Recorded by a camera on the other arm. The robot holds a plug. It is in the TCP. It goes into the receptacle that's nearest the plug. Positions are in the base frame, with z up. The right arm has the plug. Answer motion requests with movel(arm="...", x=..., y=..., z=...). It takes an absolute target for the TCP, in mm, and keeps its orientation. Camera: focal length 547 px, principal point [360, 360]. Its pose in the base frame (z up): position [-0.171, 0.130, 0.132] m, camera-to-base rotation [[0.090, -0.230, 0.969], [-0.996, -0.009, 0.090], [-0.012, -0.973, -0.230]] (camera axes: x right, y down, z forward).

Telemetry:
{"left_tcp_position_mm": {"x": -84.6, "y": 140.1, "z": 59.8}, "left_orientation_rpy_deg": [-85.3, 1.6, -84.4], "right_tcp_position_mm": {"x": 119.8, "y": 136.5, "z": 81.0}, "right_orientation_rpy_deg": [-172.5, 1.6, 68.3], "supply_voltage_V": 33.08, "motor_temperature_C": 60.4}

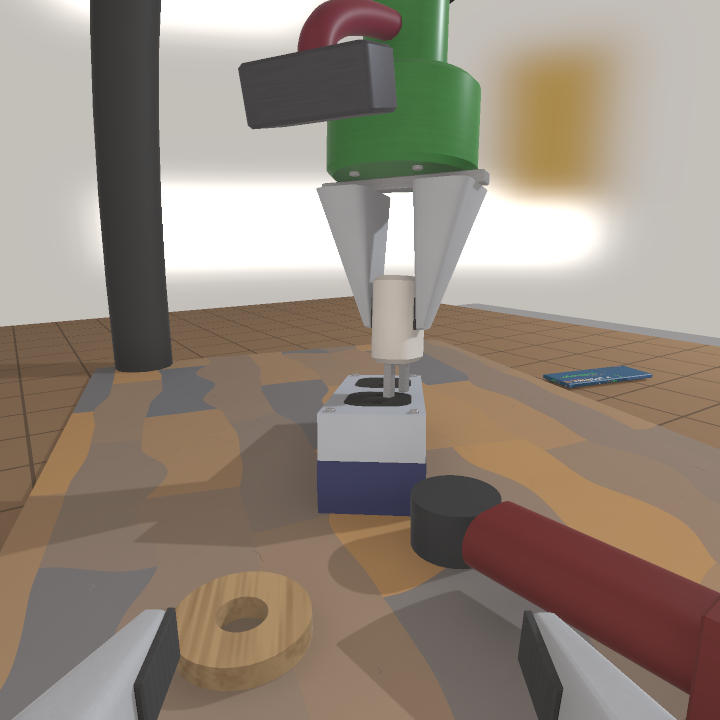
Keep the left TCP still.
movel(arm="left", x=-84.6, y=140.1, z=59.8)
